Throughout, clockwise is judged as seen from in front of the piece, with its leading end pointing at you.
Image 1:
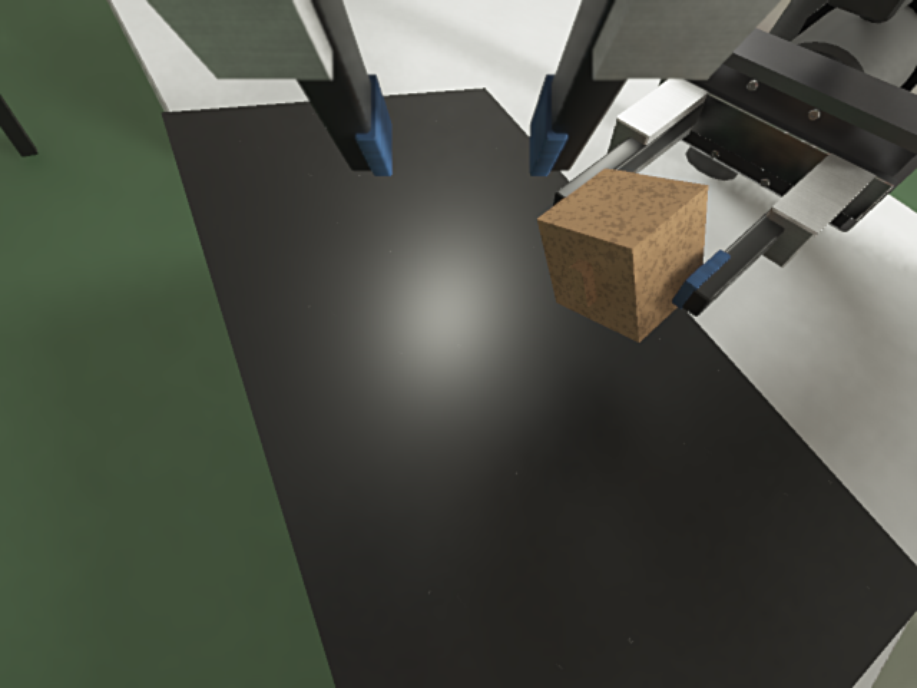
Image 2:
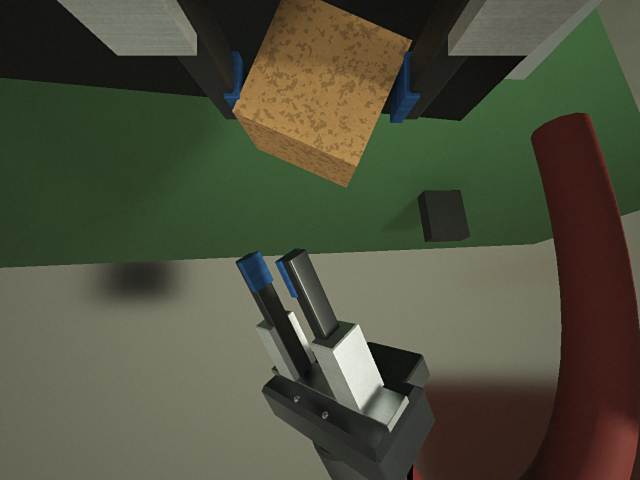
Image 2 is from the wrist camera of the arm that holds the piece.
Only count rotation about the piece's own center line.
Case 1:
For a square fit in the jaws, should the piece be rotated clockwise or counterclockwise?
clockwise
